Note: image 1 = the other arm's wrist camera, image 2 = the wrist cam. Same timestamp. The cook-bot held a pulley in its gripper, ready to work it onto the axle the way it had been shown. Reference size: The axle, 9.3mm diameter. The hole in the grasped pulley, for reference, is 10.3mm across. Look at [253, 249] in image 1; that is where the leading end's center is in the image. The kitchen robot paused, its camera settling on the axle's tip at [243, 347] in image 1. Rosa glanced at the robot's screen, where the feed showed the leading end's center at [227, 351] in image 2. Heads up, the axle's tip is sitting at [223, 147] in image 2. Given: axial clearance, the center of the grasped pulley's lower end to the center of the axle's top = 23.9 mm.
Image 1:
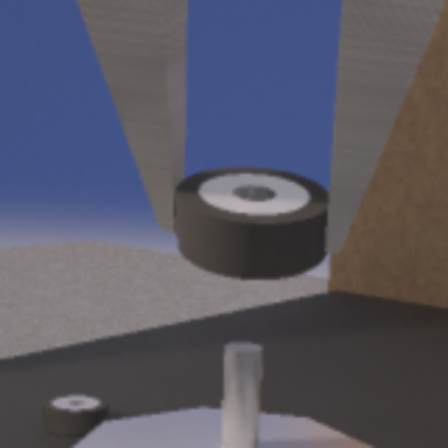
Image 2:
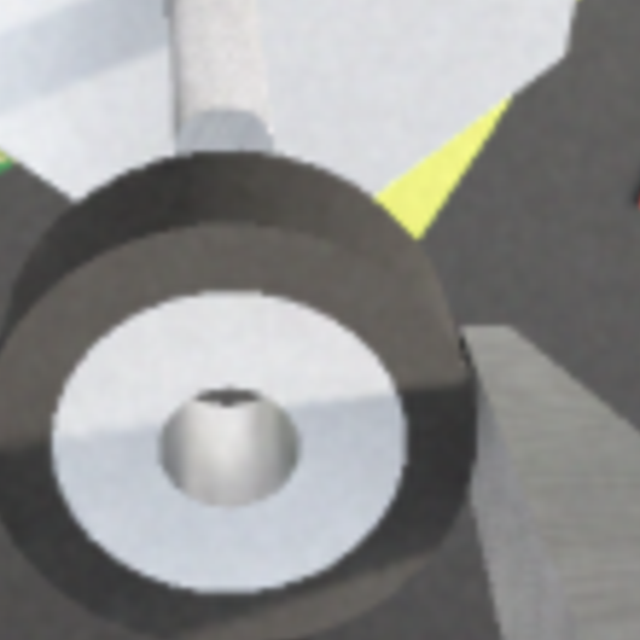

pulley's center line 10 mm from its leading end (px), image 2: [228, 418]
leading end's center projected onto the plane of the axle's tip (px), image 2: [212, 164]
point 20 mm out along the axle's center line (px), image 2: [236, 299]
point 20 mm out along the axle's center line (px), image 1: [246, 266]

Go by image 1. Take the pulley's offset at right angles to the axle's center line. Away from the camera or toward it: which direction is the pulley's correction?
Toward the camera.

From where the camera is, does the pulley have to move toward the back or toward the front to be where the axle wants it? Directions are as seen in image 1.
front
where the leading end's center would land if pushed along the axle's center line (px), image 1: [249, 345]

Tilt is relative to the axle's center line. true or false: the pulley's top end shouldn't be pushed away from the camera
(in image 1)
false
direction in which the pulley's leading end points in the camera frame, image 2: [-0.01, -0.40, 0.92]
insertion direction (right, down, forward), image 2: [-0.06, -0.64, 0.77]
